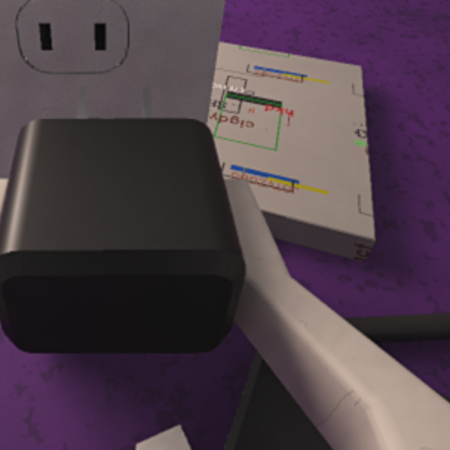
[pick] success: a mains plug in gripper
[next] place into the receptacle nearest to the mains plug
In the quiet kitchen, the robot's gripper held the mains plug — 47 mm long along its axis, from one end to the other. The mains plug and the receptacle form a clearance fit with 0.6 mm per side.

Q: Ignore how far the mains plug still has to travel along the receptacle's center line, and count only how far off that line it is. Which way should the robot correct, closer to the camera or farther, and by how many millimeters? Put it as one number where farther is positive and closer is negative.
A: -2.7 mm
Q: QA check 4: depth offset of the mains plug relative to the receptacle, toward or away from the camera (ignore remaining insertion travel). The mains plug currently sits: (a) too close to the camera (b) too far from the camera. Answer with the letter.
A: b
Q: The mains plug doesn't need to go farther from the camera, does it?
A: No, it doesn't.
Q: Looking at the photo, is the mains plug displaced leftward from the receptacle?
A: No
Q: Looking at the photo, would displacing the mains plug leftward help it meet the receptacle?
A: Yes
